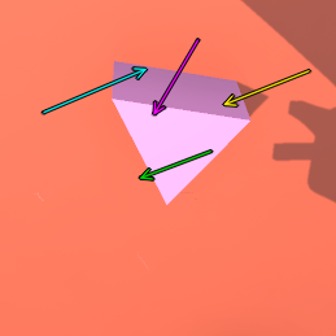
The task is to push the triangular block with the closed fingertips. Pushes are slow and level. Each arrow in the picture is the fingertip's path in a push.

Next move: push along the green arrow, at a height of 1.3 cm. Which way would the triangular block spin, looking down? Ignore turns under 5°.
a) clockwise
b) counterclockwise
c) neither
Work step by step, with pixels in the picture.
The push goes from [211, 151] to [141, 177].
In the picture, it goes mostly left.
The center of mass is at [173, 121]. Projected to the push's height, it's at [172, 114].
The push's line passes below the center of mass.
Pushing left, below the center of mass, turns it clockwise.
Answer: a
